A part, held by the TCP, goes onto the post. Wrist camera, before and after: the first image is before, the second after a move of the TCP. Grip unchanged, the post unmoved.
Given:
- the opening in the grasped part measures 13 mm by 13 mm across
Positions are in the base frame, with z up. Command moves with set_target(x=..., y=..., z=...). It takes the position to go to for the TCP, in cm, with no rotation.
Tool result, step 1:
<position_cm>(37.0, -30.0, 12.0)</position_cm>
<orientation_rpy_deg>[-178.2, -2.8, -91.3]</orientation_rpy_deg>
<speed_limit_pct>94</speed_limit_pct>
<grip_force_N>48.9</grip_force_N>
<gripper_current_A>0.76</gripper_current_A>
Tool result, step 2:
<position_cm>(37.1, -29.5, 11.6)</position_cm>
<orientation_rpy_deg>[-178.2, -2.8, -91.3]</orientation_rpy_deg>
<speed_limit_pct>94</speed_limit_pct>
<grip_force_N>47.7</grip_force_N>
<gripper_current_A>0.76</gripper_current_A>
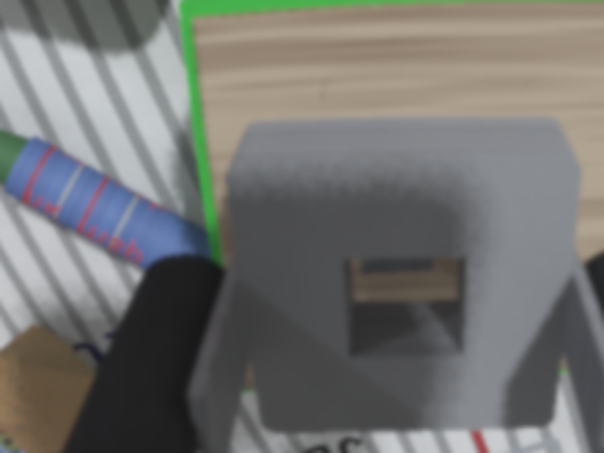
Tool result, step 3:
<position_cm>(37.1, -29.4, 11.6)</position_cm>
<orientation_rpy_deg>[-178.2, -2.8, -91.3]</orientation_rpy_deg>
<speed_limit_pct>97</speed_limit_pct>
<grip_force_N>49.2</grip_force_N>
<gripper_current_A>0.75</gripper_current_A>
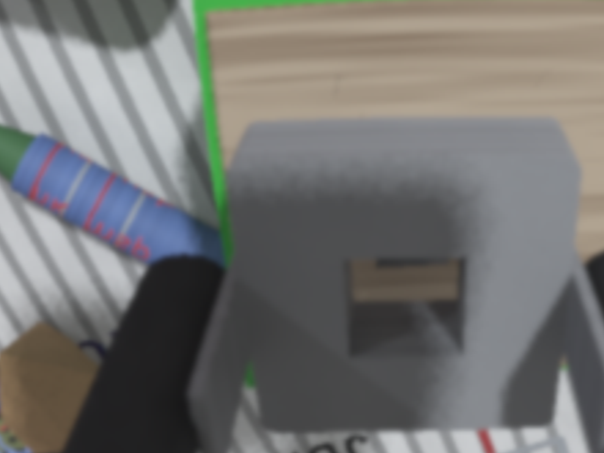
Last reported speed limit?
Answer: 97%

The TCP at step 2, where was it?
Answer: (37.1, -29.5, 11.6)
